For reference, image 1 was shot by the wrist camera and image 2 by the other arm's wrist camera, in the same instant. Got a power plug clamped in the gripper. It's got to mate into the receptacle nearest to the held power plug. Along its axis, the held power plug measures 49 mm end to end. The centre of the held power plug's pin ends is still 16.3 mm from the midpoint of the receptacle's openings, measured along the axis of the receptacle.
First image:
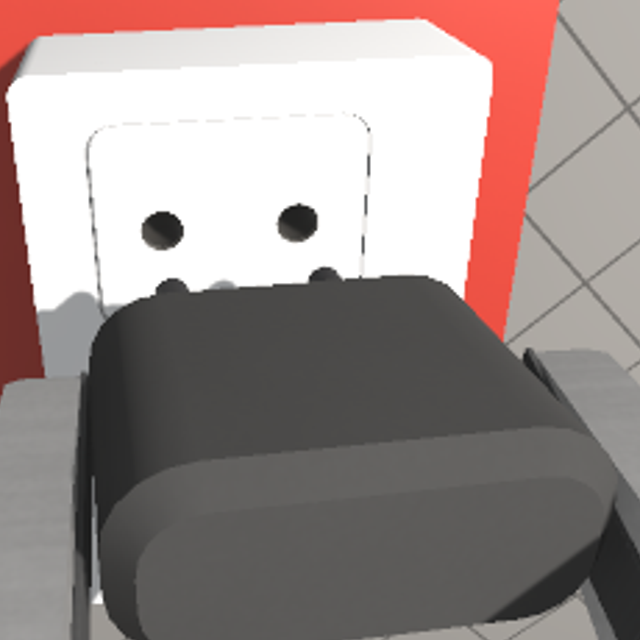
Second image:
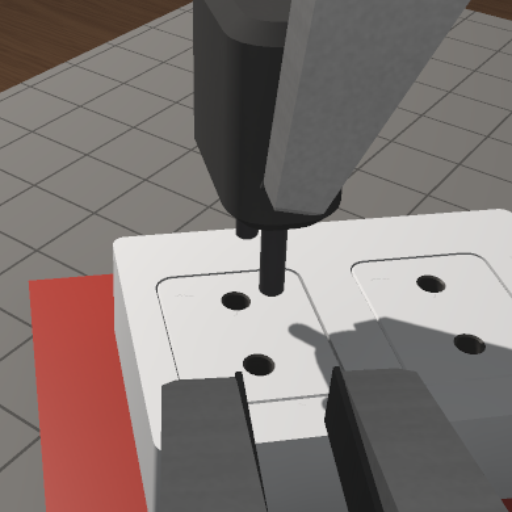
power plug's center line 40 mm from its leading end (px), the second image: [267, 45]
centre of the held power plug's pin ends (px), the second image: [258, 261]
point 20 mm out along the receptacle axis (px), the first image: [247, 294]
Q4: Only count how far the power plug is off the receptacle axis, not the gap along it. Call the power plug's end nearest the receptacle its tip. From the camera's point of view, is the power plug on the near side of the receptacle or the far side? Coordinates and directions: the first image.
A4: The far side.
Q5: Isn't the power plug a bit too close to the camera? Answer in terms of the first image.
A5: No
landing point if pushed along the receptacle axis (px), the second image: [250, 329]
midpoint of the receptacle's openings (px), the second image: [246, 331]
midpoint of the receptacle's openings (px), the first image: [230, 227]
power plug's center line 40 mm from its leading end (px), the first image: [338, 489]
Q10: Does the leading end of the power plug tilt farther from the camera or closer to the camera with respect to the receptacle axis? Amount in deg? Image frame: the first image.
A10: farther, 2°
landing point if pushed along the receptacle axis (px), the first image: [233, 232]
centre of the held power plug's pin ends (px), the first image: [247, 286]
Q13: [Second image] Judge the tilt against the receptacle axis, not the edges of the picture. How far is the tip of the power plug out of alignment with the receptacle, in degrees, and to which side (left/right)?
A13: 3 degrees, right
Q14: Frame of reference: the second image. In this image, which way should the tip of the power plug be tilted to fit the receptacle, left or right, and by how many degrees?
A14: Left, 3 degrees
